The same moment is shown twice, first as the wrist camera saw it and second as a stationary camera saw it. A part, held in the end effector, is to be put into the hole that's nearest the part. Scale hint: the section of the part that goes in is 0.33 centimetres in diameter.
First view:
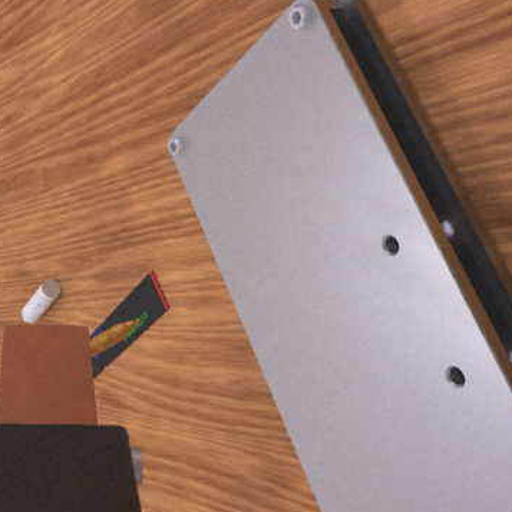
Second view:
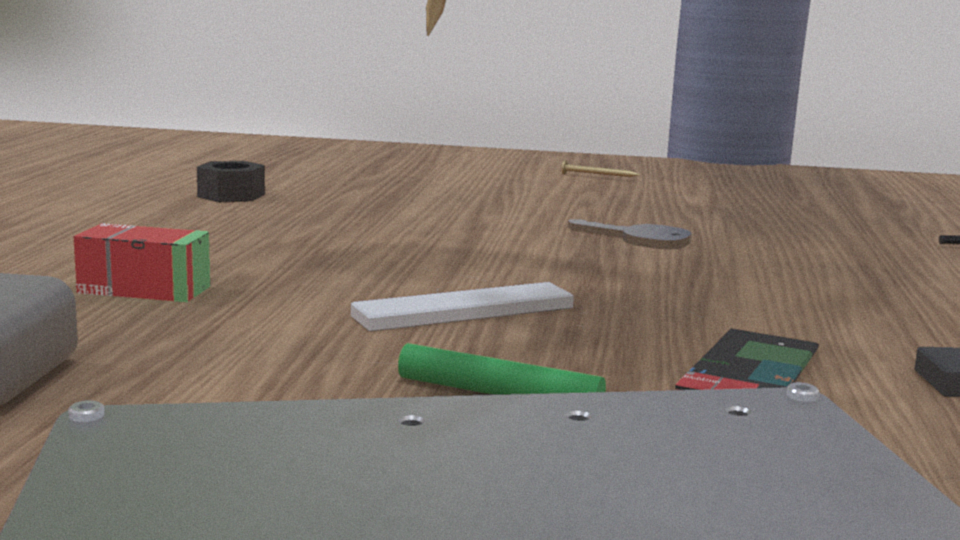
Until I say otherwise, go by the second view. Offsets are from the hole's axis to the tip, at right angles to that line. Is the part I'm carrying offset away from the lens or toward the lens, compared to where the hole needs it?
It's offset away from the lens.
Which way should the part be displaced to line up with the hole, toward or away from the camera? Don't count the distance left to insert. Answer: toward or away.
toward
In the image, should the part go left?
Yes
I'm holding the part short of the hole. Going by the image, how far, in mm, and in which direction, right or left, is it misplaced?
1.5 mm, right
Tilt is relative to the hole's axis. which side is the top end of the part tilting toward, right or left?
right
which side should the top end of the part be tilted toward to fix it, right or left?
left
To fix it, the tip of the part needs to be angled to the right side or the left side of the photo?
It needs to be angled to the right side.
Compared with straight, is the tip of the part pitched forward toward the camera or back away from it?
The tip is pitched back away from the camera.
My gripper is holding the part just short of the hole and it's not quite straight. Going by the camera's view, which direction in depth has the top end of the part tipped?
Toward the camera
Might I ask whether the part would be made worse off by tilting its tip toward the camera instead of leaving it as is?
No
